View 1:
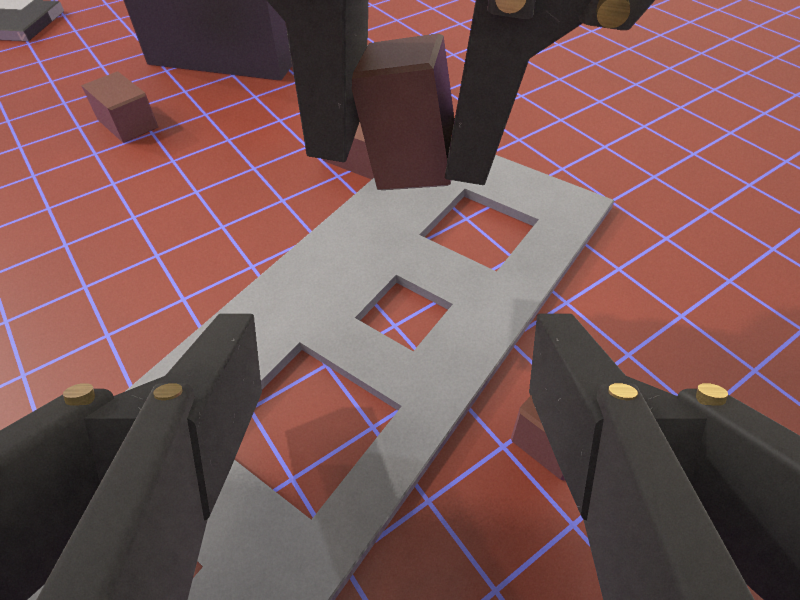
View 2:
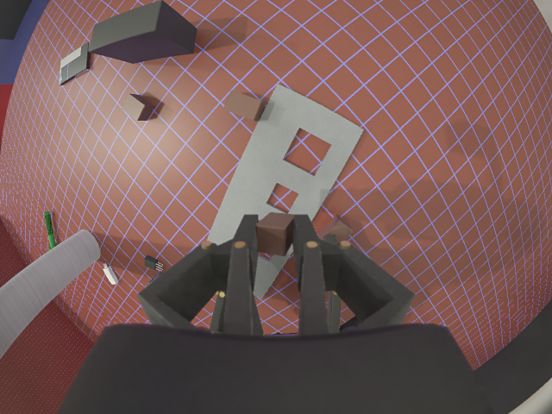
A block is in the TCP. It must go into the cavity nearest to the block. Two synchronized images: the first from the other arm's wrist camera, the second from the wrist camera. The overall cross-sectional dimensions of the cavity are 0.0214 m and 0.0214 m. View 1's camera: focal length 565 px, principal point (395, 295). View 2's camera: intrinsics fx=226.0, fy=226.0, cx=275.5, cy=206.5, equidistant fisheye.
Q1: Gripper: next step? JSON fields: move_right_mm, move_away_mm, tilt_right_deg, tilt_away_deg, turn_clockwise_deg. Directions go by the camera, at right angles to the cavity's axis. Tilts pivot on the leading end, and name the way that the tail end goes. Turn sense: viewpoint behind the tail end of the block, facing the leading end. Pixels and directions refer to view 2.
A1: {"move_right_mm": -4.2, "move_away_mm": -0.1, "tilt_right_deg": 12, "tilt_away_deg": 3, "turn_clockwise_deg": 26}
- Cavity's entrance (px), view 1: (404, 310)
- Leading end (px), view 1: (419, 170)
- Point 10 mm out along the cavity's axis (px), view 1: (403, 289)
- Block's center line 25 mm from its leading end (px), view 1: (398, 61)
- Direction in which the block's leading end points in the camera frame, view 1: [0.19, 0.72, 0.67]
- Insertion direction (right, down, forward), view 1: [0.02, 0.65, 0.76]
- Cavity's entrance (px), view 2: (282, 198)
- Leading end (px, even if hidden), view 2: (282, 225)
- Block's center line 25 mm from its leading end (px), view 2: (271, 239)
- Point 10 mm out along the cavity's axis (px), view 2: (281, 202)
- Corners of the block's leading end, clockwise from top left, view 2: (272, 213), (294, 215), (293, 237), (271, 234)
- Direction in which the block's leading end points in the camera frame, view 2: [0.28, -0.24, 0.93]
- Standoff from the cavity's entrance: 53.1 mm
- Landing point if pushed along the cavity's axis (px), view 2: (287, 199)
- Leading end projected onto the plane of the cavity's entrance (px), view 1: (417, 314)
